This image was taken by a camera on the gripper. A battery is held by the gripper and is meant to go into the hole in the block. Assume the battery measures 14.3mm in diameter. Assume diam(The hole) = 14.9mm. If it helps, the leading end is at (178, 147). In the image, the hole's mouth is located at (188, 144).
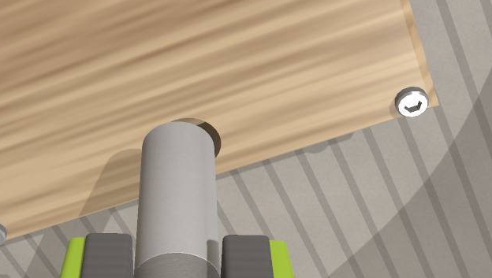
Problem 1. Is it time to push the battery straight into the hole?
Not yet. Tilt the battery's rear end 3 degrees toward the viewer, pivoting on its leading end. Move the battery 0.002 m to the right and 0.013 m away from the viewer. Then push it straight in.
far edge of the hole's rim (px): (187, 169)
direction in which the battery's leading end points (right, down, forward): [0.02, -0.62, 0.78]
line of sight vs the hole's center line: 39 degrees
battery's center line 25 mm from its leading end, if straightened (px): (177, 240)
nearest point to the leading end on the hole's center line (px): (188, 195)
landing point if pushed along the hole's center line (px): (178, 98)
